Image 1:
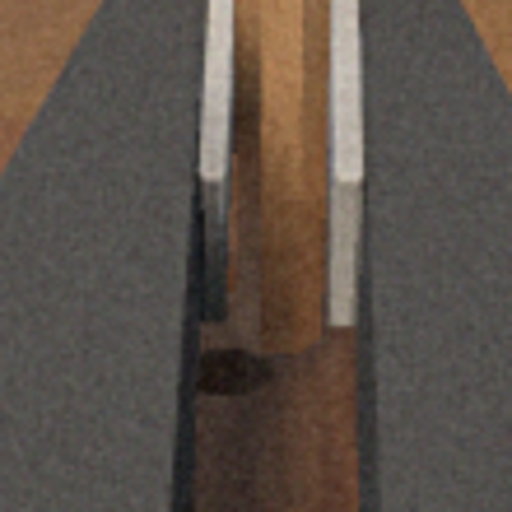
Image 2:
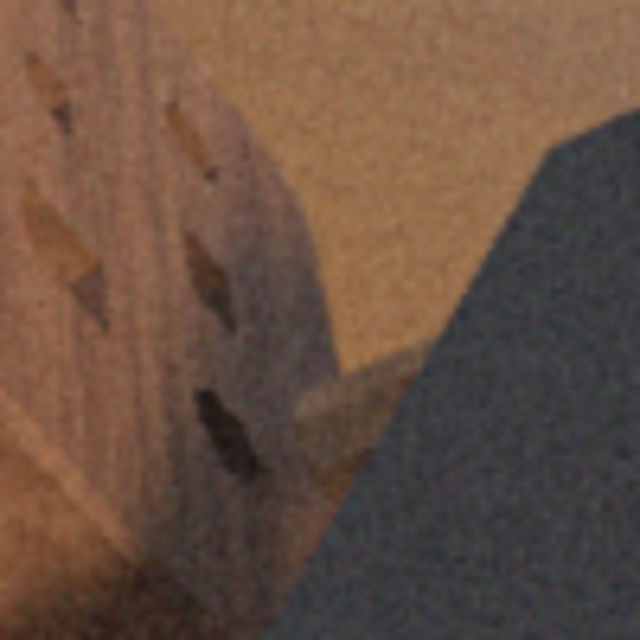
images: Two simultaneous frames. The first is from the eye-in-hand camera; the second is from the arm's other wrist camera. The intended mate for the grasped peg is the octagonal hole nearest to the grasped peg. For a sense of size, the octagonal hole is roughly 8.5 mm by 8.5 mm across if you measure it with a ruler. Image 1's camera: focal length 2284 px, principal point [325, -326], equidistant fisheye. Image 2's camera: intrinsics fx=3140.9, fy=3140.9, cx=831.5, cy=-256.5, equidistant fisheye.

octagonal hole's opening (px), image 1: [226, 371]
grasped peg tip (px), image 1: [278, 327]
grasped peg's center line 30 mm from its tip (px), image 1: [281, 83]
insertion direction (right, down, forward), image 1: [-0.02, 0.97, 0.24]
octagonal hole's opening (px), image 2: [233, 445]
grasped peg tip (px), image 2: [329, 451]
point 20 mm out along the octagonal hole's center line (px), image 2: [486, 290]
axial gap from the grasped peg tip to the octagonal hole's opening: 4.5 mm
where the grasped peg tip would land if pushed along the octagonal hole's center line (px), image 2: [274, 484]
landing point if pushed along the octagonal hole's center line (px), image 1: [277, 366]
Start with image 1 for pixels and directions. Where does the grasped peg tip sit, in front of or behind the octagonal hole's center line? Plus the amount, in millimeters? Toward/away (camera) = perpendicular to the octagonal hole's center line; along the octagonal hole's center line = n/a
behind, 1.1 mm
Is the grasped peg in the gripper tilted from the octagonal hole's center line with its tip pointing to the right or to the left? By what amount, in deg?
right, 0.1°
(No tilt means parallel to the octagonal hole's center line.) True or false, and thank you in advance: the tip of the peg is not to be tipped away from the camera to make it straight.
True
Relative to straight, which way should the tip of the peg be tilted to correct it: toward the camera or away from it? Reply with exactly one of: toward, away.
toward
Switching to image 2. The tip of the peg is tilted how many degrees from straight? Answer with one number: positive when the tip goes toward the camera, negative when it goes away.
-12.6°
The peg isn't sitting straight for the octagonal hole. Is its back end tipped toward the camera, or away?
Toward
